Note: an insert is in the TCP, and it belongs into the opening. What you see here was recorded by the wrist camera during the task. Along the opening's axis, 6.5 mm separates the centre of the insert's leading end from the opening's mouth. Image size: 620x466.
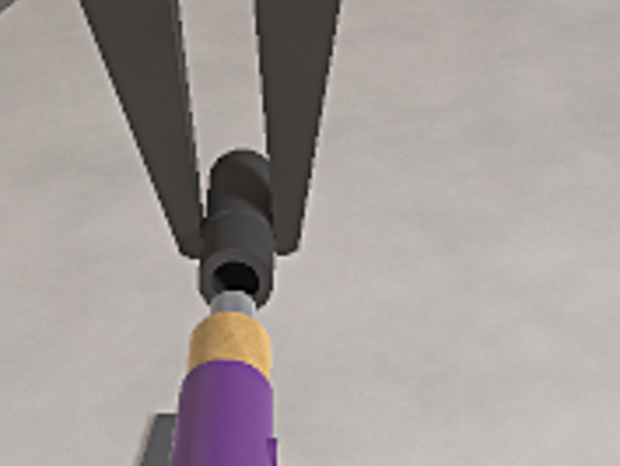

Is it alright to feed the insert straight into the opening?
Yes. It's lined up and straight, so slide it straight in.
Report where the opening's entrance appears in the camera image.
(235,283)
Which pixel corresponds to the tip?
(233,309)
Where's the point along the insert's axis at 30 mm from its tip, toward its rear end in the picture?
(223,446)
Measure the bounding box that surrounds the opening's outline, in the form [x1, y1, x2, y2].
[211, 262, 258, 303]
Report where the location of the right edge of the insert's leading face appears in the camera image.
(256,311)
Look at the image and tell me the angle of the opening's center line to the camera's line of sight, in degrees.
32 degrees
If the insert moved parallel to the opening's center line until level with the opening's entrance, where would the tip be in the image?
(235,283)
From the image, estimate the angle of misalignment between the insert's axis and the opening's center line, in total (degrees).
0 degrees
